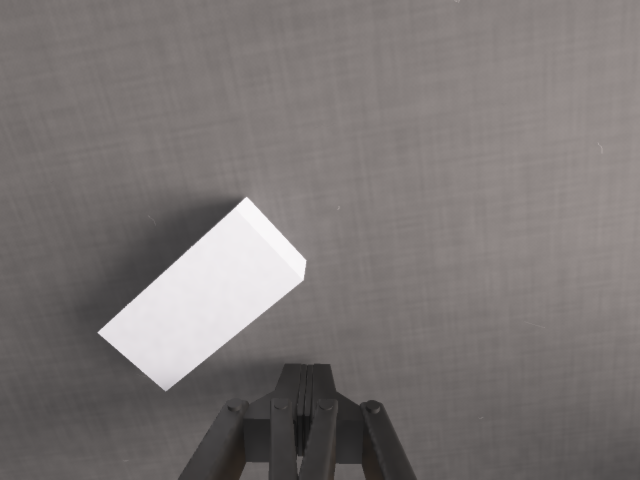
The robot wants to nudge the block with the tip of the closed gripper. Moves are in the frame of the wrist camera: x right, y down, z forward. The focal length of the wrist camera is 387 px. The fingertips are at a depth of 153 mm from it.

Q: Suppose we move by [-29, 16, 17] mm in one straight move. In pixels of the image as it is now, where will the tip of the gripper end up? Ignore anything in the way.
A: [242, 403]

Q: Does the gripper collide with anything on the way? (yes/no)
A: yes

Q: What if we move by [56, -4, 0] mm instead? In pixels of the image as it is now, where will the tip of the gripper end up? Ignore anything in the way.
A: [449, 372]
